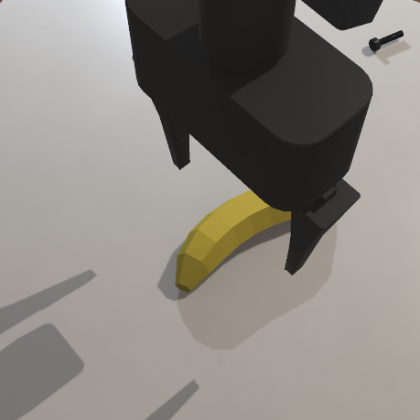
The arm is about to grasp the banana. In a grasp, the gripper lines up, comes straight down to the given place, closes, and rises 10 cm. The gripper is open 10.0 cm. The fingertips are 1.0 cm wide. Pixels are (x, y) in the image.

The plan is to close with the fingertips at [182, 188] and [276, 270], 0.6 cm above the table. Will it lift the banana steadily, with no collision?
Yes.
